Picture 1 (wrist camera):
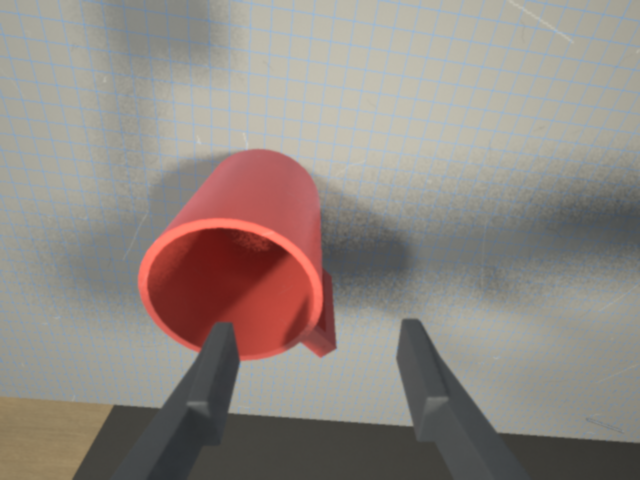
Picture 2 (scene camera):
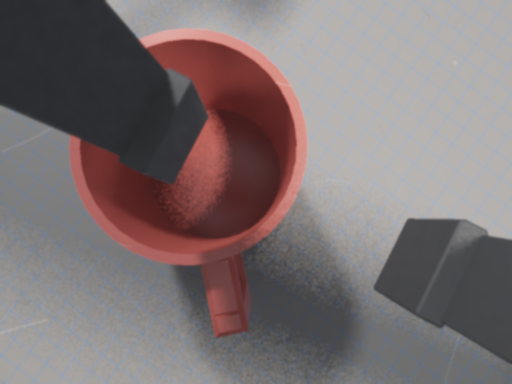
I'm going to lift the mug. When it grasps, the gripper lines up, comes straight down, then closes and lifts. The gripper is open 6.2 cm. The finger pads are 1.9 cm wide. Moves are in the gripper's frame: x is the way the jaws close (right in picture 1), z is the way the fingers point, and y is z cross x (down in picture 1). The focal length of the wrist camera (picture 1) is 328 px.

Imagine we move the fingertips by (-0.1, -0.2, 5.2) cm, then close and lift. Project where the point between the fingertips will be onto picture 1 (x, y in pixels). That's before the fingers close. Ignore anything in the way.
(316, 260)

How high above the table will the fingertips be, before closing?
7.0 cm

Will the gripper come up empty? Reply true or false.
false

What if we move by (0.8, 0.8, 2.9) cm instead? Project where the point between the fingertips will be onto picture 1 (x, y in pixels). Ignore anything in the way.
(335, 305)

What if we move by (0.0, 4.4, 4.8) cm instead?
(318, 330)

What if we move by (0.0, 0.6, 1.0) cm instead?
(317, 332)

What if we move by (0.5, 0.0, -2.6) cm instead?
(334, 403)

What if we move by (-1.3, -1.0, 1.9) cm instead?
(285, 289)

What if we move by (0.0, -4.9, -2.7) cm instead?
(313, 282)

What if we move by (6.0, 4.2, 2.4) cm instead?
(435, 360)

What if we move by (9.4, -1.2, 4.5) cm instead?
(511, 248)
